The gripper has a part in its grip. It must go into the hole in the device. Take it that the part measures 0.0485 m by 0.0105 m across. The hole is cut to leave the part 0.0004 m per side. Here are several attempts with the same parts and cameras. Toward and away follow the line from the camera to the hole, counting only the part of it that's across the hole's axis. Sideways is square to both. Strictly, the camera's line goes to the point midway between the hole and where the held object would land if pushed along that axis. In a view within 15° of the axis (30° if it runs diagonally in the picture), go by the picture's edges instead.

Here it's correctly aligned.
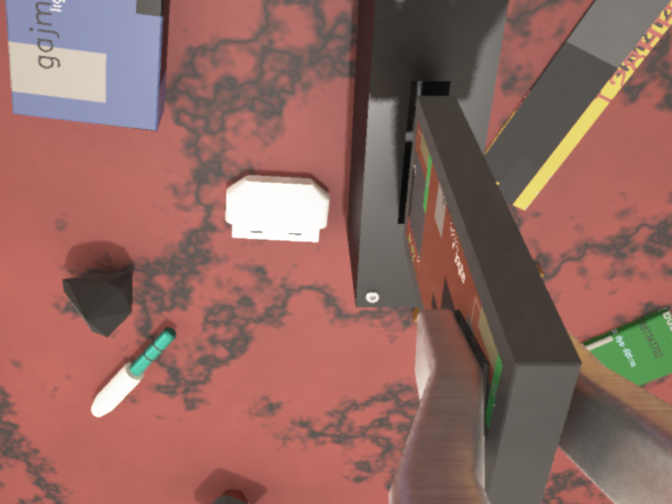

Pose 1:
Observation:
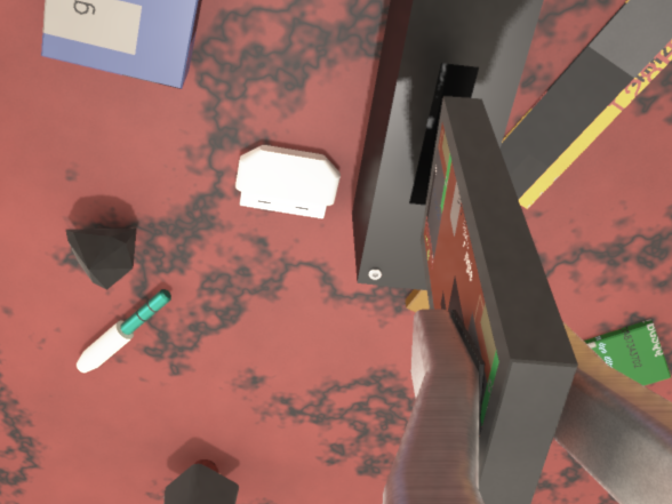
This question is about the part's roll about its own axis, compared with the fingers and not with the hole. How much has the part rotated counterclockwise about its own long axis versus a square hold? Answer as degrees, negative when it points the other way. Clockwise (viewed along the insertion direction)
-2
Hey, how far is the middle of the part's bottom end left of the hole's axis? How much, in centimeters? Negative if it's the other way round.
0.11
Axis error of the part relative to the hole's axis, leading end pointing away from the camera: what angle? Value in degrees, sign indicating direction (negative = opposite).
1
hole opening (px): (442, 139)
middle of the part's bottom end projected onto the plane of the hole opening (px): (440, 146)

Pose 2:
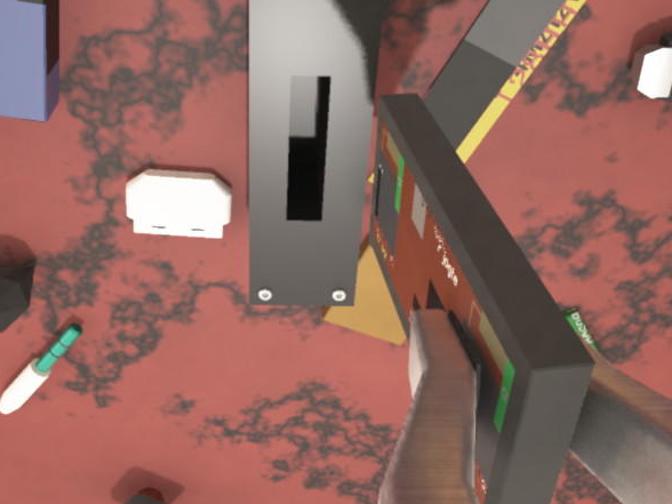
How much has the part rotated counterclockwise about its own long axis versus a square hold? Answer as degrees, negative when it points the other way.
0
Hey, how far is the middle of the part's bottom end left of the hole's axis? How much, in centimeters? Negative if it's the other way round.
-2.35
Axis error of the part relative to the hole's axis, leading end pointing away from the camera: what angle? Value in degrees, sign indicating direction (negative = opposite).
-2
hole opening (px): (307, 152)
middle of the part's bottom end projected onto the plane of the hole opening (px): (387, 156)

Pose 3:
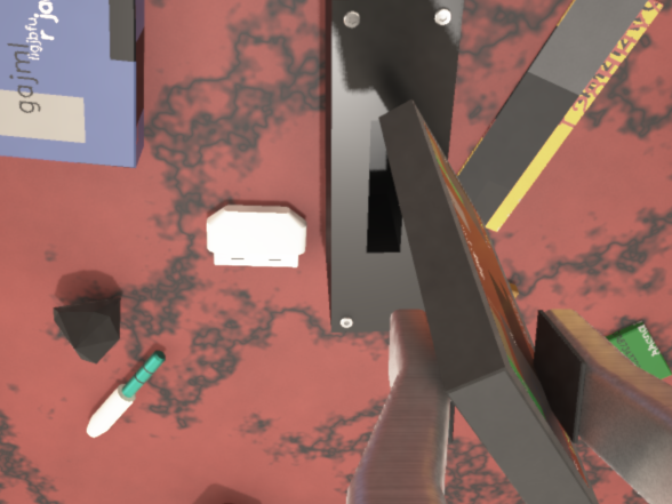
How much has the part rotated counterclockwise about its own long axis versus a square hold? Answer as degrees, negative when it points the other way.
32
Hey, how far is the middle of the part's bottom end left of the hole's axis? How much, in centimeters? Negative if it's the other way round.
-1.51
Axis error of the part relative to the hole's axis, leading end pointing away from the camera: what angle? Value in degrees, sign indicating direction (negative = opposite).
0
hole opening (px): (386, 190)
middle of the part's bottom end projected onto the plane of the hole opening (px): (426, 152)

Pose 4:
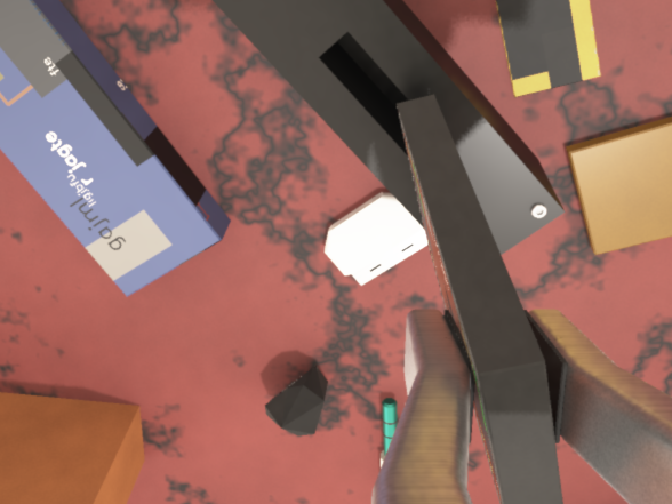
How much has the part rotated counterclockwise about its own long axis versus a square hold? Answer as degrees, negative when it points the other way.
16
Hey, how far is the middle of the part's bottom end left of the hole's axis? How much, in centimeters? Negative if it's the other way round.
-1.07
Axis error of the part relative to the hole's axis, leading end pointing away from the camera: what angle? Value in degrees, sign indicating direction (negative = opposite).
-9
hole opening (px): (388, 107)
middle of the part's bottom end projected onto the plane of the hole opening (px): (428, 163)

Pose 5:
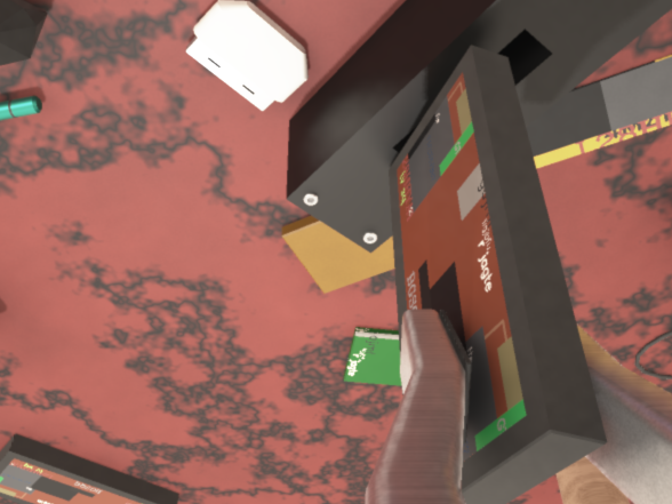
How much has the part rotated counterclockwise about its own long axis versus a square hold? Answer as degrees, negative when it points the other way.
-19
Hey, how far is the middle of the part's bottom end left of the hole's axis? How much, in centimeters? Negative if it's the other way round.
0.76
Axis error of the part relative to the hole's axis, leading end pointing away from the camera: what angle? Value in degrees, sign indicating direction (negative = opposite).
-7
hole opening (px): (468, 103)
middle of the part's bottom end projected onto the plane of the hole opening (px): (440, 108)
